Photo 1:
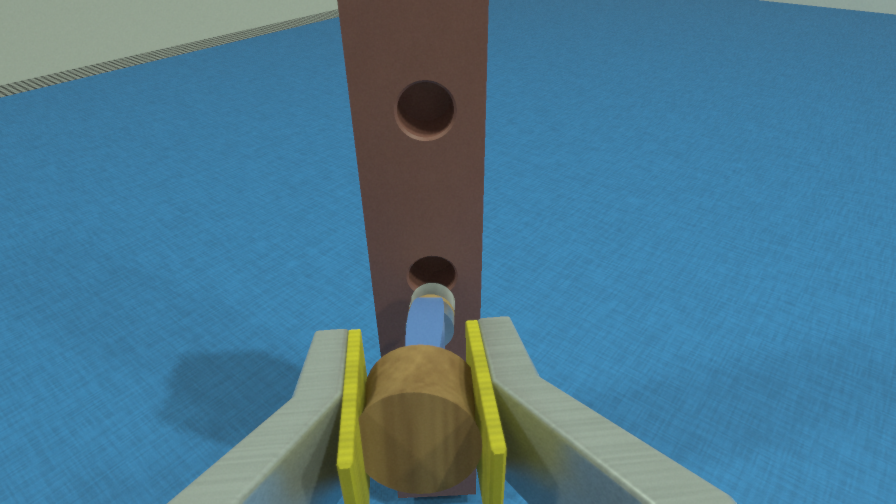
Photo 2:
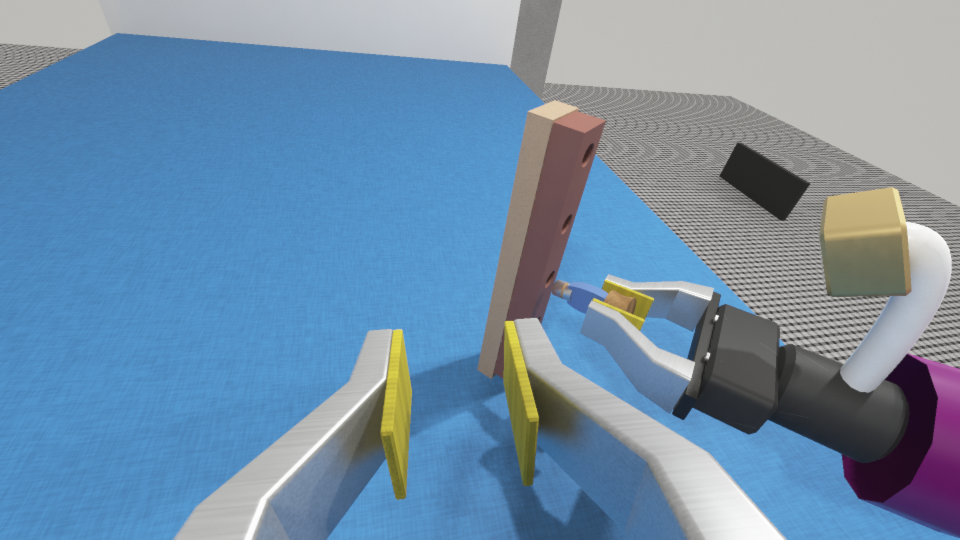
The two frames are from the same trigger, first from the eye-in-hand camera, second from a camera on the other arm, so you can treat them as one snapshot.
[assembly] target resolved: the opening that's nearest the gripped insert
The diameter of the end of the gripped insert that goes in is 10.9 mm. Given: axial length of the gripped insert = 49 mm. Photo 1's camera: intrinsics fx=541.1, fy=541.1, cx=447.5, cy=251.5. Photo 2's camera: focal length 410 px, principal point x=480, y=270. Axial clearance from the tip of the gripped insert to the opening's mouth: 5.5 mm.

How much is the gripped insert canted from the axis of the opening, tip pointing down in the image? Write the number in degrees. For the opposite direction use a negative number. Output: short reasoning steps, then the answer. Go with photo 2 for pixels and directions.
Tip at x=556, y=287
20 mm back along its center line: x=584, y=297
If it were straight, that would be at x=583, y=301
The difference has a component of 3.6 px up in the image
At about 1.59 px/mm, that's 3.6 / 1.59 = 2.3 mm
Its rear end leans asin(2.3 / 20) = 7° that way, so its tip points down in the image
Answer: 7
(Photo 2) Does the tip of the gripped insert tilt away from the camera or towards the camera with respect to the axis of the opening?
Away
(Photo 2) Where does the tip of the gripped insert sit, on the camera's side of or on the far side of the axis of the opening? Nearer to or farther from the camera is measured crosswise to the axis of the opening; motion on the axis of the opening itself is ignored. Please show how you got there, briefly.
Photo 2: tip at x=556, y=287, opening at x=549, y=279
Photo 1: tip at x=432, y=301, opening at x=432, y=276
Let g be the gap along the axis, d the offset away from photo 2's camera, and s the offset downward in photo 2
s ≈ 2.8 mm
In photo 2 it looks 5.8 mm out along the axis: 0.97 g + 0.23 d = 5.8
In photo 1 it looks 0.0 mm across the axis (right is positive): 0.78 d - 0.63 s = 0.0
Solving: g = 5.4 mm, d = 2.3 mm
Answer: Far side
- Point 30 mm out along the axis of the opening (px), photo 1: x=435, y=366
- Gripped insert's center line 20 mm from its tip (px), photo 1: x=427, y=347
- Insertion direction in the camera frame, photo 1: [-0.04, -0.58, 0.82]
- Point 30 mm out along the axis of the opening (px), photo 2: x=592, y=301
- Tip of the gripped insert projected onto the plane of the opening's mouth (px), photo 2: x=548, y=283
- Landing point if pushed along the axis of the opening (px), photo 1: x=432, y=287
